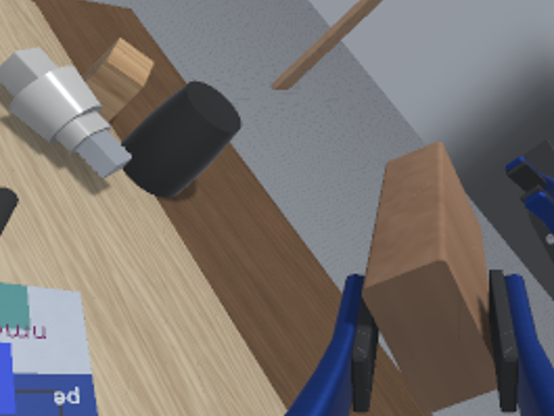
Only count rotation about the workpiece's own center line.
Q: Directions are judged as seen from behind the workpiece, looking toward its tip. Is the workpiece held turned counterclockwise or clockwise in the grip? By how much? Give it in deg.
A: 23° counterclockwise
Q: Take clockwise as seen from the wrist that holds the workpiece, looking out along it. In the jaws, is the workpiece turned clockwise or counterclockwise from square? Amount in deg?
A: 23° counterclockwise
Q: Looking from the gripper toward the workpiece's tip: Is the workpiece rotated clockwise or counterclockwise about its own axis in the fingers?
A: counterclockwise
